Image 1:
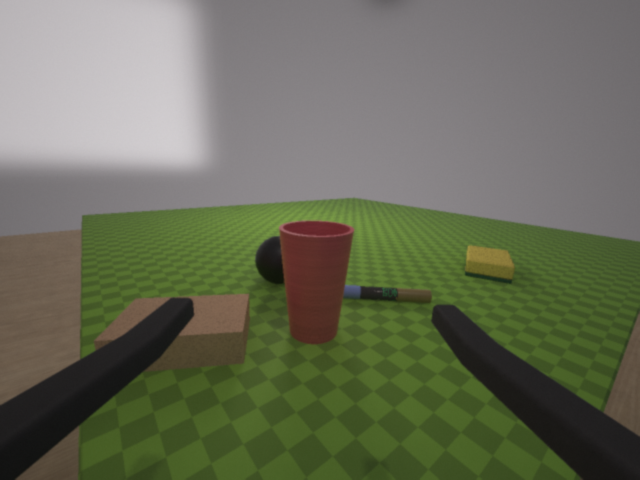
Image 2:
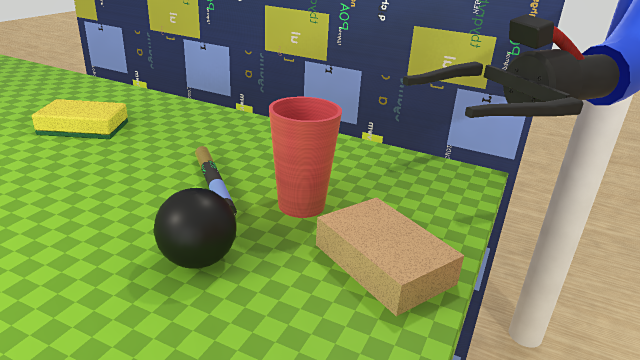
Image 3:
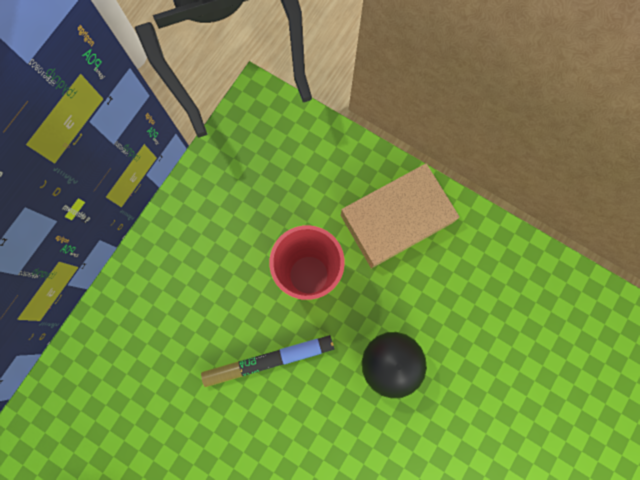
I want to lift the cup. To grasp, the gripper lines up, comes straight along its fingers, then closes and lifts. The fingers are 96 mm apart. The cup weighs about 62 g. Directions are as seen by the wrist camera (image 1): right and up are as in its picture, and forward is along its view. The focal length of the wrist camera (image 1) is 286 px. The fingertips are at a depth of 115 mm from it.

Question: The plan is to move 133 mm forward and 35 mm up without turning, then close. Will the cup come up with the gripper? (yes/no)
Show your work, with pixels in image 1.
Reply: Open fingertips: [261, 230] and [372, 234]
Their height above the table: 102 mm
Way in: clear.
The fingers overlap it by 22 mm from their tips.
Width at the pads: 62 mm
Once gripped, the pads press on it about 20° from head-on.
Weight: about 62 g
Center of mass: [315, 282]
The pads can hold that.
Answer: yes

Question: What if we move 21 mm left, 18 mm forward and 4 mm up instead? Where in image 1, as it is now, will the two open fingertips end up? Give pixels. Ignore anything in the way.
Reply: [164, 290] and [371, 295]

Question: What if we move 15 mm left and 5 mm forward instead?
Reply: [163, 305] and [392, 311]
